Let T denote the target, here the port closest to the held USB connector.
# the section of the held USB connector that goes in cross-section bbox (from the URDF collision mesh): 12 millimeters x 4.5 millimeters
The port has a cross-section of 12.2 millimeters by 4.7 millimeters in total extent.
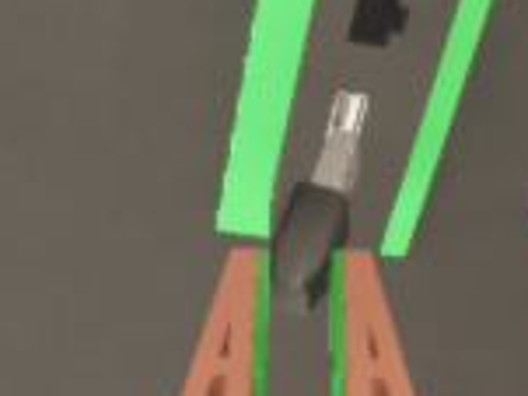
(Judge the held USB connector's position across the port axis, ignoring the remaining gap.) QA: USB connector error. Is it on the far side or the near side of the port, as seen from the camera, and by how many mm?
Near side, 4 mm

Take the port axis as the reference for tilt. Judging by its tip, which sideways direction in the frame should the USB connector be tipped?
Left

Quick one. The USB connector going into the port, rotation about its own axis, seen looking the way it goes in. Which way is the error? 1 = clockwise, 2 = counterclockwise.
2

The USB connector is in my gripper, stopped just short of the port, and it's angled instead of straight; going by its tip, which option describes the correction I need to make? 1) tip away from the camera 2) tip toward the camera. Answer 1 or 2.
1
